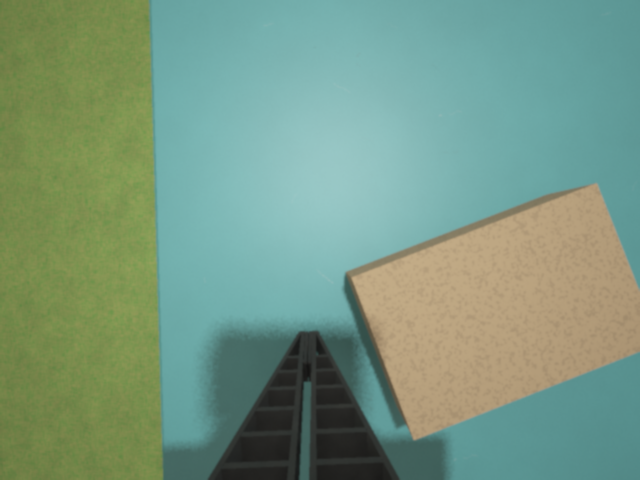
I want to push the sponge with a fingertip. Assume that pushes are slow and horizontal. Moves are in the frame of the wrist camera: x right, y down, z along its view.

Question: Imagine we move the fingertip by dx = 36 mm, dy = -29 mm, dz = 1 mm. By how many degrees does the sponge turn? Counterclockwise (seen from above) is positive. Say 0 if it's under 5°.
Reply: -13
